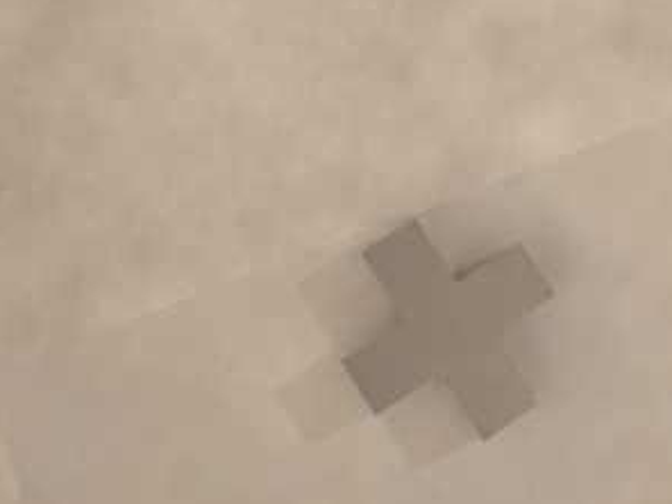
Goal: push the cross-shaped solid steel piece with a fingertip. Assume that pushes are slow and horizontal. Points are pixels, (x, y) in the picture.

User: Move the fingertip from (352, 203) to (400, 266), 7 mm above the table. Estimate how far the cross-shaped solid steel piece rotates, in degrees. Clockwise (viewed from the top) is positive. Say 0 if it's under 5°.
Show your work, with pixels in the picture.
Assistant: In the picture, it goes mostly down.
The center of mass is at (449, 327).
The push's line passes through the center of mass.
Pushing down, through the center of mass, slides it with almost no turn.
Answer: 0
